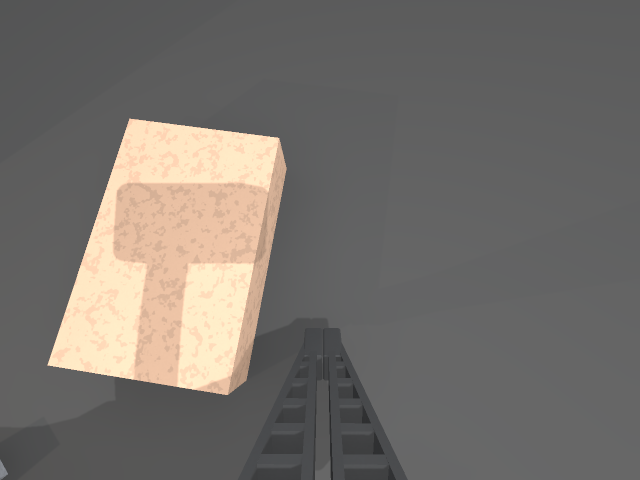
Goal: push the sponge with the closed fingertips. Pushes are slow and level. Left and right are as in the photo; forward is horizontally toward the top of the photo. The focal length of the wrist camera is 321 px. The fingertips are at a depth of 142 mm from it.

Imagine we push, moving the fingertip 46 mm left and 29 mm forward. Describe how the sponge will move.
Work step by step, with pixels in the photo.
The push goes from (322, 339) to (224, 273).
In the photo, it goes mostly left.
The center of mass is at (188, 249).
The push's line passes through the center of mass.
Pushing left, through the center of mass, slides it with almost no turn.
Answer: It slides along with almost no turn.
